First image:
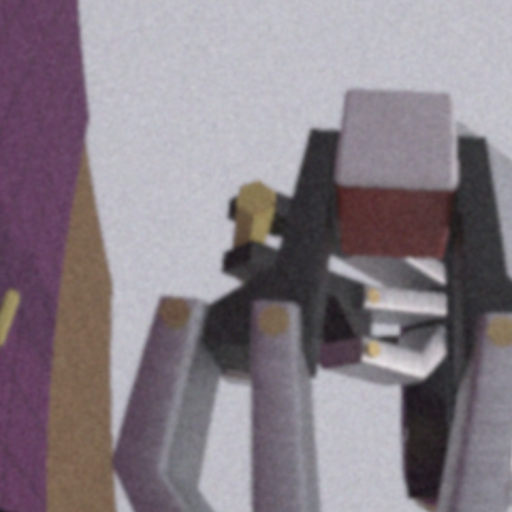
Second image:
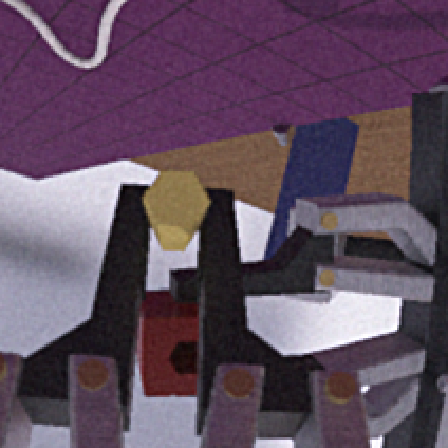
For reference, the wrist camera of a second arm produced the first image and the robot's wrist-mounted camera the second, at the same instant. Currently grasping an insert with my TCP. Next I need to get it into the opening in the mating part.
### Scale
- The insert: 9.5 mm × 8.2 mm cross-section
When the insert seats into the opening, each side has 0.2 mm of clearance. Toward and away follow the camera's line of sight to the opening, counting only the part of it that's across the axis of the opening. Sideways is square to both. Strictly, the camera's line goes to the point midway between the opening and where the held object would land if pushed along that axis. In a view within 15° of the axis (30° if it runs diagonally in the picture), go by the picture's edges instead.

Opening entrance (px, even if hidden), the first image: [394, 213]
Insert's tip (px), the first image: [256, 197]
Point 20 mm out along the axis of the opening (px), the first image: [392, 258]
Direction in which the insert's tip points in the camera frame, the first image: [0.28, -0.45, -0.85]
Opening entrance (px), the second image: [187, 358]
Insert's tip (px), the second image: [174, 233]
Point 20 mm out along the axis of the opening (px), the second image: [201, 394]
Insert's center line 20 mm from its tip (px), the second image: [175, 222]
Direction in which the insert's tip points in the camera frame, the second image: [0.00, 0.06, 1.00]
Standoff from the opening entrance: 1.9 mm
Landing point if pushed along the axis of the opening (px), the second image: [173, 231]
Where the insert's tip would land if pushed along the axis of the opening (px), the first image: [255, 192]

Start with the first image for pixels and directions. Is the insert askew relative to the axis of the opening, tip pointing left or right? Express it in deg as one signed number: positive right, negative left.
14.0

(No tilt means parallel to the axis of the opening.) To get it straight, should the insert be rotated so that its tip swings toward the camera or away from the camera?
Away from the camera

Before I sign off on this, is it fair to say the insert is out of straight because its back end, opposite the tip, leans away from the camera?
Yes

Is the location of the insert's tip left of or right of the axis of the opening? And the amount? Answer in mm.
29.3 mm left

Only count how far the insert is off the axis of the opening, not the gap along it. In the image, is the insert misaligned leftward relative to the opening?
Yes

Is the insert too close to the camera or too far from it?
Too far

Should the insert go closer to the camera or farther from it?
Closer

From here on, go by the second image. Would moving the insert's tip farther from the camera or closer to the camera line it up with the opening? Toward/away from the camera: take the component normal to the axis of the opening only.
Farther

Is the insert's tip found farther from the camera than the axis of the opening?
No
